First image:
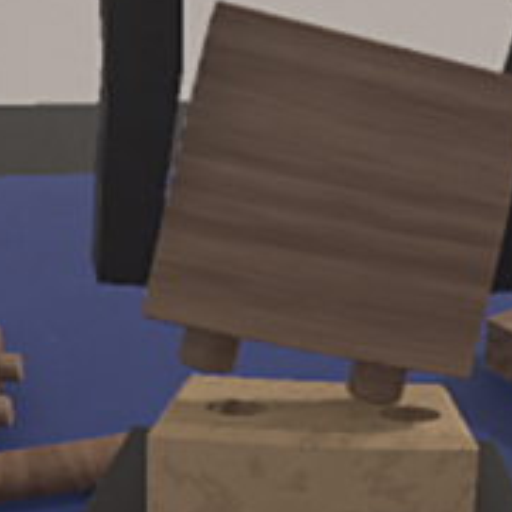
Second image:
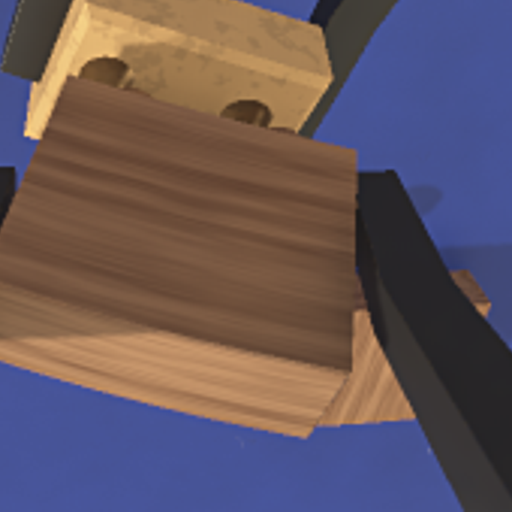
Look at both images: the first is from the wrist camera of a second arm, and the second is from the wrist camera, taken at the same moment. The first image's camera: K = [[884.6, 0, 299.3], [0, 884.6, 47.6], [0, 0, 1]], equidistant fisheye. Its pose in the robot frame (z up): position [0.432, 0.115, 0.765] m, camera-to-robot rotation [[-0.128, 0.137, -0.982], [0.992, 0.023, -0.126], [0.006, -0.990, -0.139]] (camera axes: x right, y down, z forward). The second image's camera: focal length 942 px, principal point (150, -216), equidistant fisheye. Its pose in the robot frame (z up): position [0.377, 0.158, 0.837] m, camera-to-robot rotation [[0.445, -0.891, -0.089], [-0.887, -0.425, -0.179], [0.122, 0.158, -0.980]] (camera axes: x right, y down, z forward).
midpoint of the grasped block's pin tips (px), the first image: (290, 382)
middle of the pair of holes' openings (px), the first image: (324, 411)
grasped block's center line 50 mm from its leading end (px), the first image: (366, 56)
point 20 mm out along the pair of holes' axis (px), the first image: (330, 281)
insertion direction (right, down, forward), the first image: [-0.04, 0.99, -0.14]
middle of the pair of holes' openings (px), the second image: (177, 99)
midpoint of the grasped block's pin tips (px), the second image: (206, 124)
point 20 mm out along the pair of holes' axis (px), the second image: (179, 185)
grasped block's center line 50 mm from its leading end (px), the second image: (153, 362)
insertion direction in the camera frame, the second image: [0.01, -0.40, 0.92]
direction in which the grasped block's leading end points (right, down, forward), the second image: [0.18, -0.33, 0.93]
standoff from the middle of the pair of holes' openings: 4.3 mm
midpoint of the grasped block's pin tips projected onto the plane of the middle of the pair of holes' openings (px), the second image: (205, 107)
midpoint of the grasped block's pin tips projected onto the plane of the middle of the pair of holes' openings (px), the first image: (288, 410)
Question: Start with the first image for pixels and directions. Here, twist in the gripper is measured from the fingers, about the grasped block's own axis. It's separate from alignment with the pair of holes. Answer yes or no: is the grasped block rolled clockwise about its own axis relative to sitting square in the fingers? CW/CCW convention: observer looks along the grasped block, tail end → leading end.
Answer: yes
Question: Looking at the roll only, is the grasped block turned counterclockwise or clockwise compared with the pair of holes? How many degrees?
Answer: counterclockwise, 10 degrees
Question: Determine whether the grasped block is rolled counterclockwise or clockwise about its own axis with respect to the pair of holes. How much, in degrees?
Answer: counterclockwise, 10 degrees
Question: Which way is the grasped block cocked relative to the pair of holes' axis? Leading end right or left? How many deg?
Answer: left, 11 degrees
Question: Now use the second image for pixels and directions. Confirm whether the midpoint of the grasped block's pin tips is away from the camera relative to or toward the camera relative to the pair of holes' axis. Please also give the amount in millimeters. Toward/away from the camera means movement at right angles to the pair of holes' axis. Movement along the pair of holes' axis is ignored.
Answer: away, 2.3 mm
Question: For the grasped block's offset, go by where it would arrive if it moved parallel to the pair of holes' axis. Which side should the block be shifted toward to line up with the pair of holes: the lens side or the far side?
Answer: the lens side
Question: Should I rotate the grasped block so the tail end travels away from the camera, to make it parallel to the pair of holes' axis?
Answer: yes
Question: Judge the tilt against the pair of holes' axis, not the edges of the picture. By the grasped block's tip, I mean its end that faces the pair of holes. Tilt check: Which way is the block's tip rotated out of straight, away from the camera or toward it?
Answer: The tip is rotated 4° away from the camera.
